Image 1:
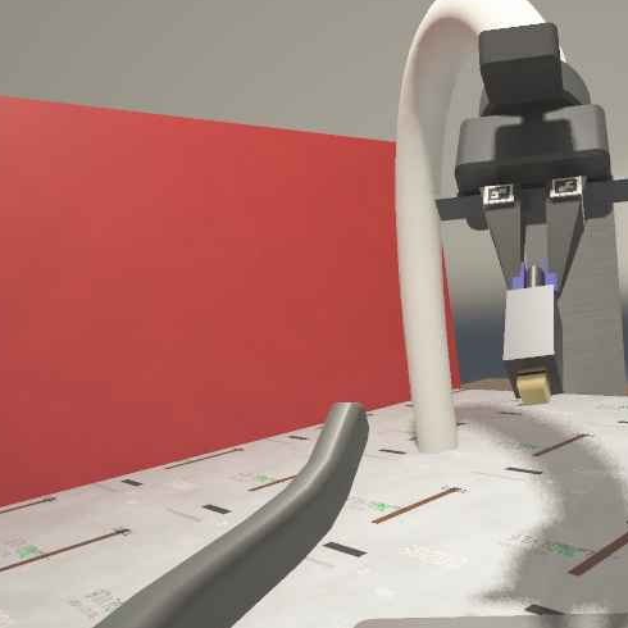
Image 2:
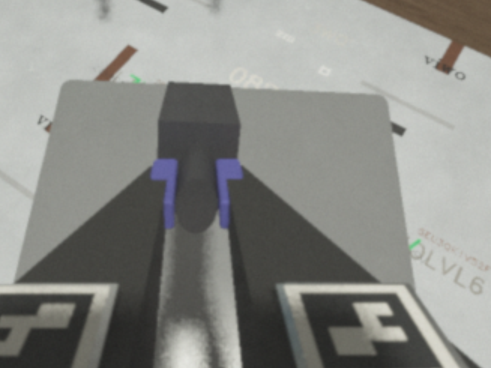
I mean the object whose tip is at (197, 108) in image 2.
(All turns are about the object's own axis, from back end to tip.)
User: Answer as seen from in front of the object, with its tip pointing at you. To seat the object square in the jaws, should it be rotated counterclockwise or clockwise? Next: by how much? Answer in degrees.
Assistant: clockwise, 3.1°
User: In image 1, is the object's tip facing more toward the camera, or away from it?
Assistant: toward
